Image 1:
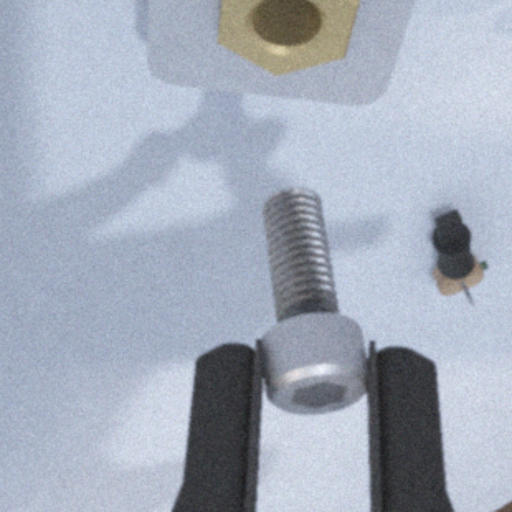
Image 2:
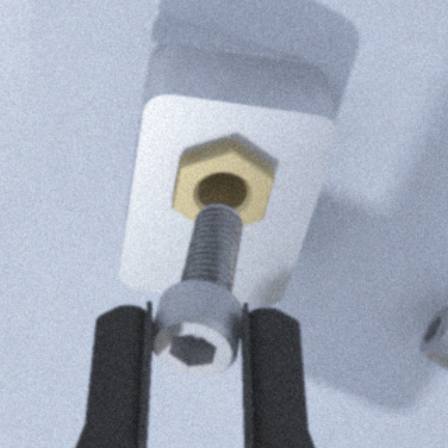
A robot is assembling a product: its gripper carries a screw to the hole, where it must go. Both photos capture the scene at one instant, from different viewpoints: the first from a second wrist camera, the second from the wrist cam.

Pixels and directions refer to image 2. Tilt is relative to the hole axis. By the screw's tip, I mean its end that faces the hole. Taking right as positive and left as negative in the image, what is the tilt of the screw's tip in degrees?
8°

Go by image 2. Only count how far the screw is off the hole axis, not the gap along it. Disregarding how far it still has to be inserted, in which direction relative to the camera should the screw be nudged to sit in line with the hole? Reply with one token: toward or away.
away

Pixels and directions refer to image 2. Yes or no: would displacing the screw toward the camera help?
No
